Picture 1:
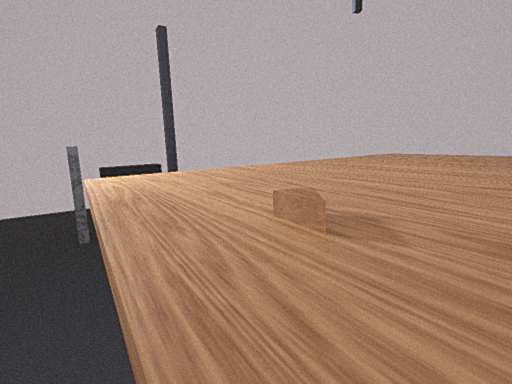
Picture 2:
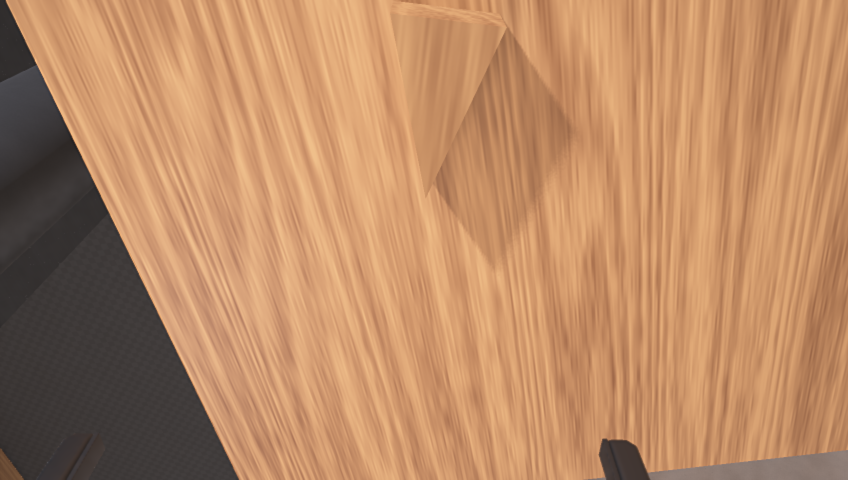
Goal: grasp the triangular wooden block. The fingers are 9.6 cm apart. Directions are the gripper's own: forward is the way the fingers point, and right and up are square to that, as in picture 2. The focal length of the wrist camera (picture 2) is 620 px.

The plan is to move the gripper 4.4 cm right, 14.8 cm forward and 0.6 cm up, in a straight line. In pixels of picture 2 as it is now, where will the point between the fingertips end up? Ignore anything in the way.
[500, 137]

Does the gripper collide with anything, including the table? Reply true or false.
false

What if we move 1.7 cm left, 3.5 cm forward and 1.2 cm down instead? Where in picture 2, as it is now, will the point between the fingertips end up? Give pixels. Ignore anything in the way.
[299, 365]

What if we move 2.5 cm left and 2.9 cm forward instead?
[256, 343]

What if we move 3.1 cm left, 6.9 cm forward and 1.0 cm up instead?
[266, 222]

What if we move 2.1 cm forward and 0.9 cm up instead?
[360, 339]
